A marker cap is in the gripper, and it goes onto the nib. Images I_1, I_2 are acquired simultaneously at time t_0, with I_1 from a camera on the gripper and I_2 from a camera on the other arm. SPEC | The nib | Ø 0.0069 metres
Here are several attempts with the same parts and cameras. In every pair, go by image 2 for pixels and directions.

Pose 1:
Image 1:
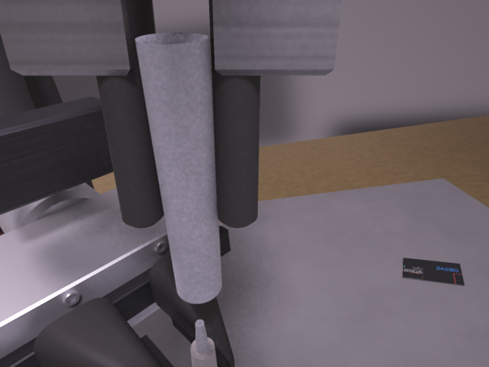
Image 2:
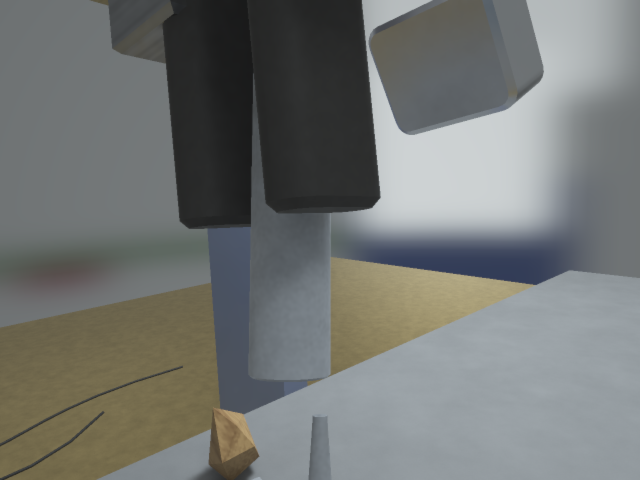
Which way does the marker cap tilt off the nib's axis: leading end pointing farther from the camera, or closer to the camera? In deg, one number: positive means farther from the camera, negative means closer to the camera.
0
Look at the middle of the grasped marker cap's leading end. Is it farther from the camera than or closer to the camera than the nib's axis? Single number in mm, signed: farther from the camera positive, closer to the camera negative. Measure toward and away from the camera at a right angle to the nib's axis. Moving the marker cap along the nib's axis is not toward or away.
-4
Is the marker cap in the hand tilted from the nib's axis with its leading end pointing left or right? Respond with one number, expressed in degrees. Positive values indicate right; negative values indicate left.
0
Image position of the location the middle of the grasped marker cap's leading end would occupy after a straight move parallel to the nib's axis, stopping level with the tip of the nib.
(289, 423)
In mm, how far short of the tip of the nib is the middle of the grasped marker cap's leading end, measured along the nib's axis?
6 mm

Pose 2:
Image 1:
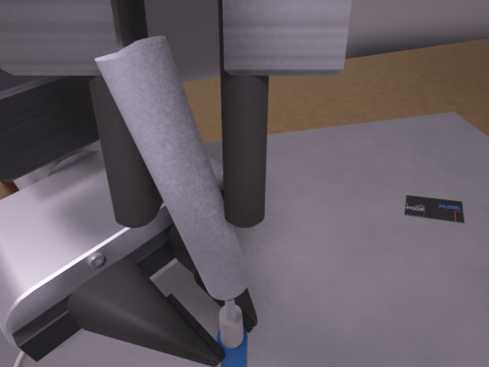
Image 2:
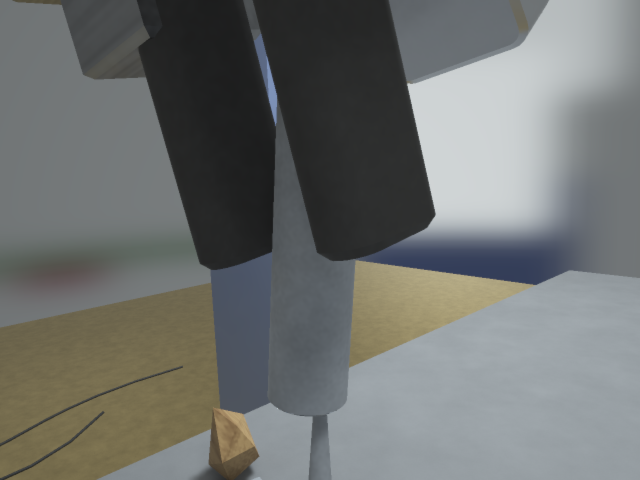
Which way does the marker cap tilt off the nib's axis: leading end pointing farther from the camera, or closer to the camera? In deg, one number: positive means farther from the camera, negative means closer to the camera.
17
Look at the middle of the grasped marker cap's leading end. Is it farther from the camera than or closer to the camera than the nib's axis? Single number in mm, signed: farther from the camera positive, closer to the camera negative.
-2
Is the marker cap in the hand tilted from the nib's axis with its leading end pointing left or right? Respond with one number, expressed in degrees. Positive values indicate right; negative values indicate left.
-3
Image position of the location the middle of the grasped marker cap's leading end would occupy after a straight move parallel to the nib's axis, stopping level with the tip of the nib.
(307, 418)
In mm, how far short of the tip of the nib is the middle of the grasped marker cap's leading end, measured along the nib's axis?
3 mm

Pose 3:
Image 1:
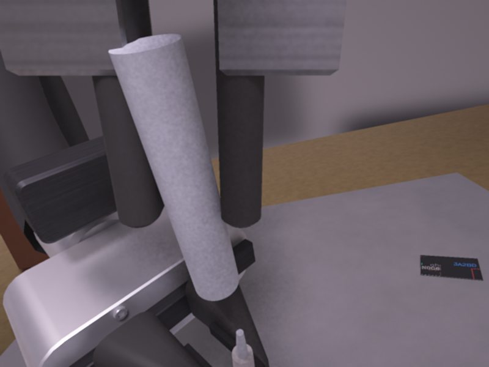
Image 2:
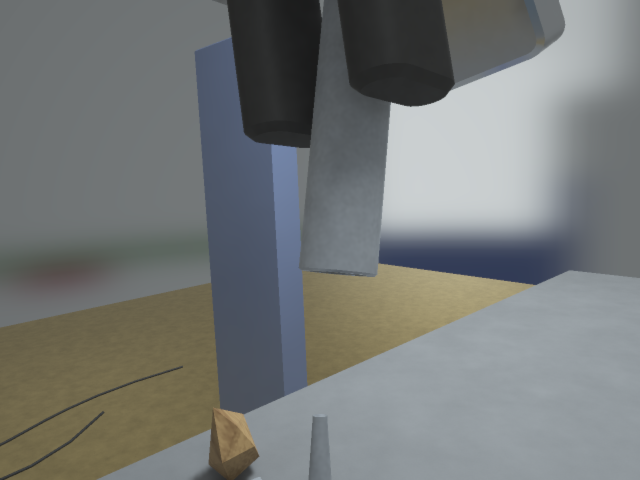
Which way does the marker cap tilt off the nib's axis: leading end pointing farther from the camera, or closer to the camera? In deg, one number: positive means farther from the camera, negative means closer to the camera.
1
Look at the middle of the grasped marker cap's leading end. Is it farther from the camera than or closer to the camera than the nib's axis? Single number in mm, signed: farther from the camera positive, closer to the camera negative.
-3
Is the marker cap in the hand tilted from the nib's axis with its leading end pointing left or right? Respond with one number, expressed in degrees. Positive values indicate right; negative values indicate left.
-5
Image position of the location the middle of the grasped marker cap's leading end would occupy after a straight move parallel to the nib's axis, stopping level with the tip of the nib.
(338, 421)
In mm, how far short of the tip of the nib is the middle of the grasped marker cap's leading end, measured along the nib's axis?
20 mm

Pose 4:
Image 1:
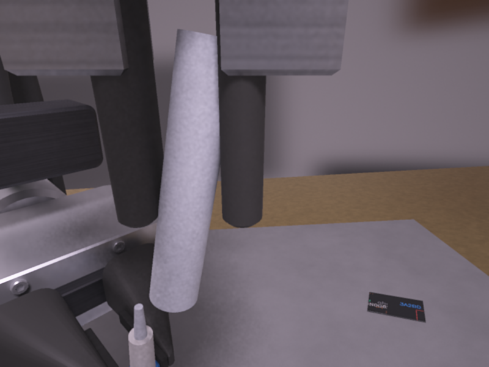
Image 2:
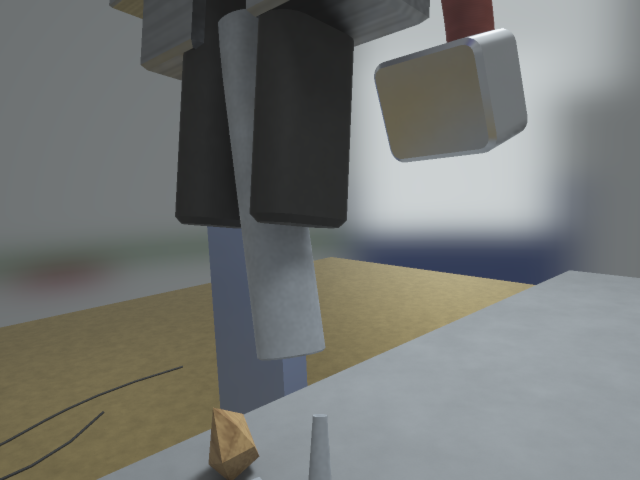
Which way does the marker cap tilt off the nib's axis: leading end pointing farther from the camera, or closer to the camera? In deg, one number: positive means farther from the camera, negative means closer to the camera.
0
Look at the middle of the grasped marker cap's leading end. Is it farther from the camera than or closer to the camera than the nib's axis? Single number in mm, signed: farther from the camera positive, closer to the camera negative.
9
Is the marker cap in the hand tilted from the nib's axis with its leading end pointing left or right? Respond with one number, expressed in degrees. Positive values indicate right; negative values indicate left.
8
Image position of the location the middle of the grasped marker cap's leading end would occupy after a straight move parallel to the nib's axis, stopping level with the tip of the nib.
(291, 403)
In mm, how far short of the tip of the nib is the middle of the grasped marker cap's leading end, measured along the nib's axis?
8 mm
